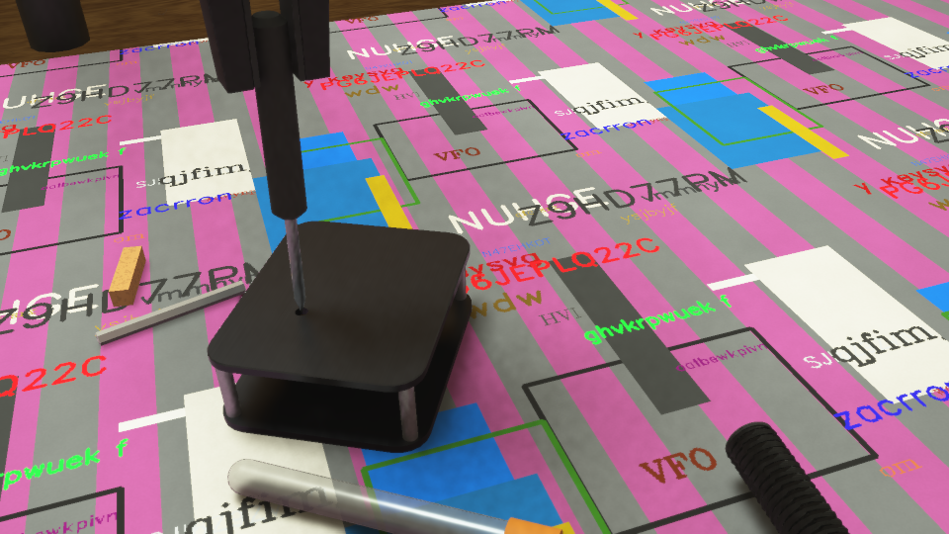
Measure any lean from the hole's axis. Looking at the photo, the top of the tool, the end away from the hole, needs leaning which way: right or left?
left
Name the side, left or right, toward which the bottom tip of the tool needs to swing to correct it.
right
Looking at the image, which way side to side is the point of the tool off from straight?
Left
